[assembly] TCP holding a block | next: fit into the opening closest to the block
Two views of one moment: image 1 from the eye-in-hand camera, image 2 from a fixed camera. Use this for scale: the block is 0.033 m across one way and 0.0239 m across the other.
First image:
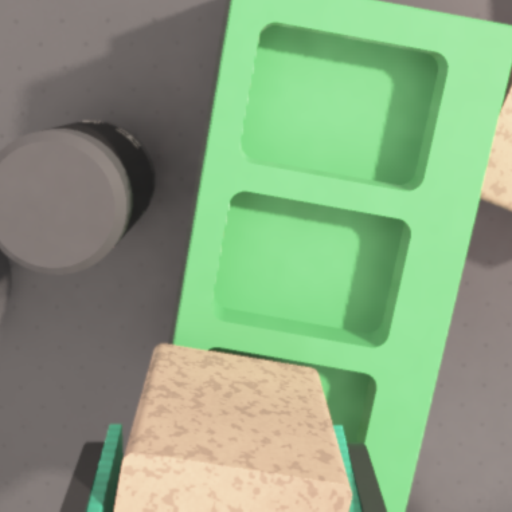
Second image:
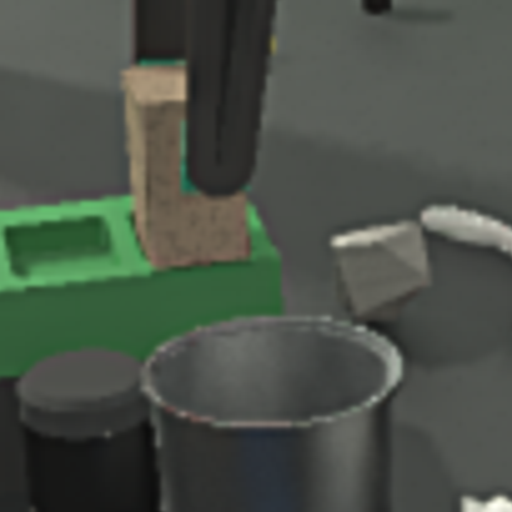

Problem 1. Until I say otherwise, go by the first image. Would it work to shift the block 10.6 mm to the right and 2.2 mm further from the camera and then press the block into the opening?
Not yet. Tilt the block's rear end 3 degrees to the left, pivoting on its leading end. Then make that move, and push it straight in.
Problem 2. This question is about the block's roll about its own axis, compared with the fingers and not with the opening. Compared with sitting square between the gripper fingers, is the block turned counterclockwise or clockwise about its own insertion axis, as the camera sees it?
Clockwise
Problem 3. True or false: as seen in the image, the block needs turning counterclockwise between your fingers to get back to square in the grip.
True
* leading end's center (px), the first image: (227, 411)
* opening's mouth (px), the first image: (280, 421)
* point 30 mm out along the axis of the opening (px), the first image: (282, 509)
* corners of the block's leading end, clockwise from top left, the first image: (155, 341), (320, 369), (296, 477), (135, 452)
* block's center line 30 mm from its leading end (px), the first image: (226, 500)
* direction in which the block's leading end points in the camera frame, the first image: [-0.04, -0.18, 0.98]
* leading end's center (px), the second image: (191, 241)
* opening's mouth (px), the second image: (188, 230)
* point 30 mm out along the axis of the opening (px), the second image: (180, 116)
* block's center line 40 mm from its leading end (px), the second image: (180, 82)
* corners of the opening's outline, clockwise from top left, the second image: (125, 212), (228, 199), (254, 250), (145, 263)
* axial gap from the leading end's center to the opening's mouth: 1.4 mm
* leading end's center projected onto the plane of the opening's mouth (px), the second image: (192, 246)
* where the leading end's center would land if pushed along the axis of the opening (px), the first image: (227, 408)
